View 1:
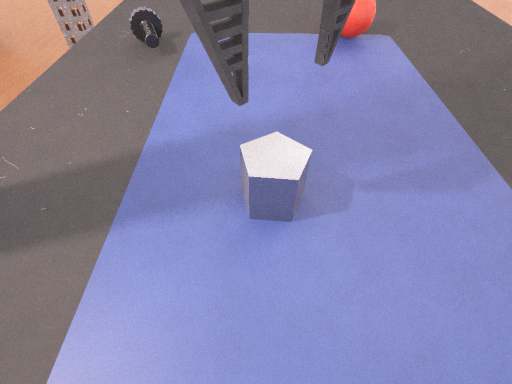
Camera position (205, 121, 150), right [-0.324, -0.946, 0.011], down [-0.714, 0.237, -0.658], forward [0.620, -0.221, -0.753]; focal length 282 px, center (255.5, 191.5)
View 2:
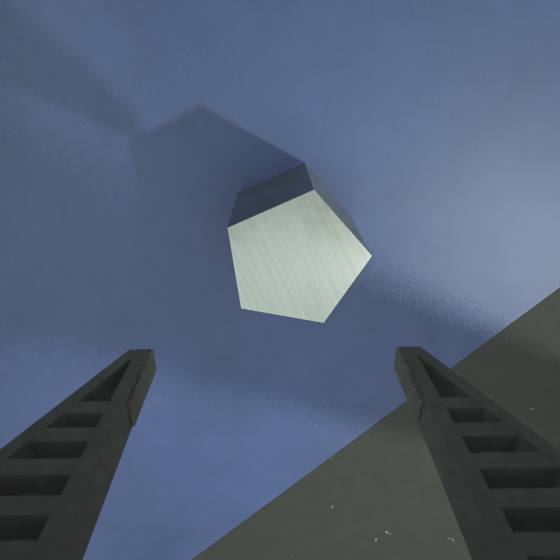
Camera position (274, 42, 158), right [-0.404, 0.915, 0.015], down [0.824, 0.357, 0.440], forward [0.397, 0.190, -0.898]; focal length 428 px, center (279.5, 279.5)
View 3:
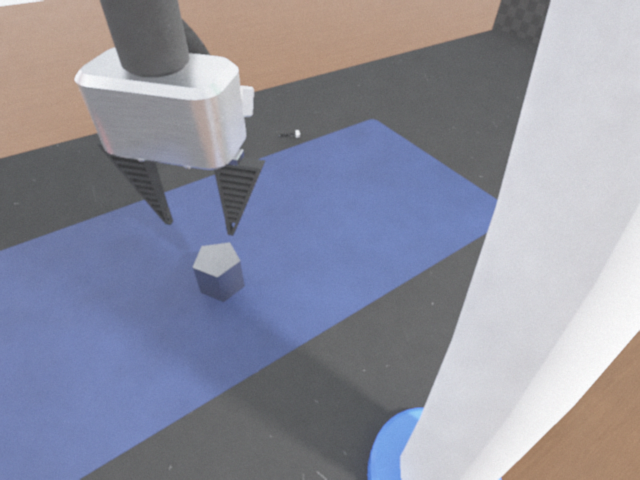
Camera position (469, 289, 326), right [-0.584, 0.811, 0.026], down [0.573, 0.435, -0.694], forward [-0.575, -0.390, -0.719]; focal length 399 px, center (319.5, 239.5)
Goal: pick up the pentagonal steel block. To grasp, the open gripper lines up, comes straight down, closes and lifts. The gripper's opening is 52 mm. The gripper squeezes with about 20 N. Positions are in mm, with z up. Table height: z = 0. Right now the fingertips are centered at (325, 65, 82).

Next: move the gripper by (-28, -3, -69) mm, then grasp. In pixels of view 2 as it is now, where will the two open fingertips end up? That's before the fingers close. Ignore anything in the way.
(221, 168) and (376, 167)

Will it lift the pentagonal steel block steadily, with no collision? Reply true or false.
false
